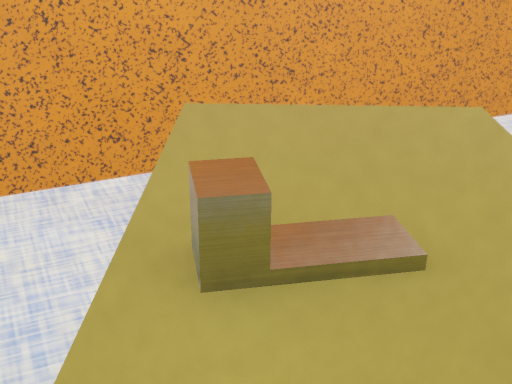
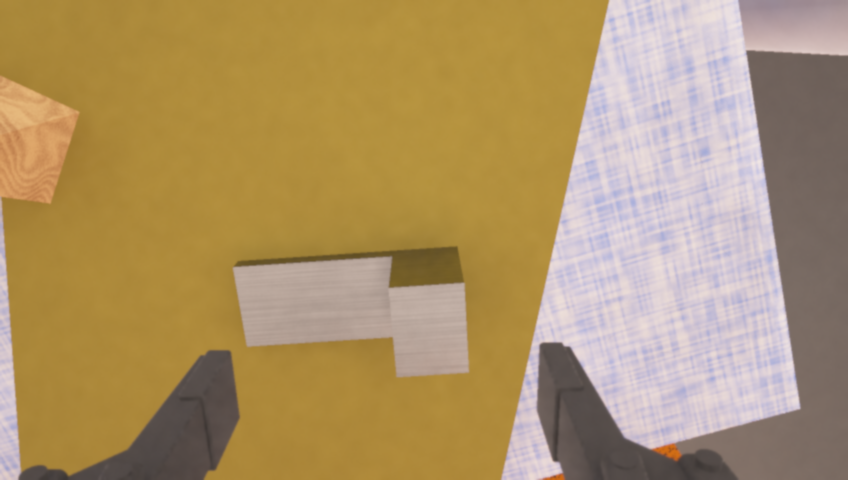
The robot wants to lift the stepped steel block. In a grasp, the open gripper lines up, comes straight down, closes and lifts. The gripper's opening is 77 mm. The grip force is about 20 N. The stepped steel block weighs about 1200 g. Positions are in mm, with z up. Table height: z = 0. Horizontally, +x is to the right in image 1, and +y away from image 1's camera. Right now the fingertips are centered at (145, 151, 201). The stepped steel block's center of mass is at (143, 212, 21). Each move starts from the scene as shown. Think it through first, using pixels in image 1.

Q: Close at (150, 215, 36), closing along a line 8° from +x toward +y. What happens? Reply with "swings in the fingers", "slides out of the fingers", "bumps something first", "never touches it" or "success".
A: Open fingertips: (206, 207) and (341, 200)
Their height above the table: 36 mm
Way in: a finger hits the stepped steel block at (195, 182).
Answer: bumps something first

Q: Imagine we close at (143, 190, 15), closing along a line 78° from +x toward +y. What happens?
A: Open fingertips: (246, 299) and (275, 226)
Their height above the table: 15 mm
Way in: clear.
The fingers overlap it by 41 mm from their tips.
They meet a corner or a slope.
That's too steep for friction to hold.
Answer: It slips out as the fingers close.

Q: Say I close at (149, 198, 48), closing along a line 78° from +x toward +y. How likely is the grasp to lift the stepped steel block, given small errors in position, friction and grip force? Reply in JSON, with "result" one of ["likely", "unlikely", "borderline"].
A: Open fingertips: (259, 231) and (287, 170)
Their height above the table: 48 mm
Way in: clear.
The fingers overlap it by 8 mm from their tips.
They meet a corner or a slope.
That's too steep for friction to hold.
Answer: {"result": "unlikely"}

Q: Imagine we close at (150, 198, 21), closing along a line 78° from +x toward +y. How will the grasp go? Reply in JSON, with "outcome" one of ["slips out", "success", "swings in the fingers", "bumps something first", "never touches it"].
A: Open fingertips: (260, 279) and (286, 211)
Their height above the table: 21 mm
Way in: clear.
The fingers overlap it by 34 mm from their tips.
They meet a corner or a slope.
That's too steep for friction to hold.
Answer: {"outcome": "slips out"}

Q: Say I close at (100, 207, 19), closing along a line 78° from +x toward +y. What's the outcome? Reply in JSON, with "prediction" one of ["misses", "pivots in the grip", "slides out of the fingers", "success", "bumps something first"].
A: Open fingertips: (161, 273) and (205, 208)
Their height above the table: 19 mm
Way in: clear.
The fingers overlap it by 37 mm from their tips.
They meet a corner or a slope.
That's too steep for friction to hold.
Answer: {"prediction": "slides out of the fingers"}
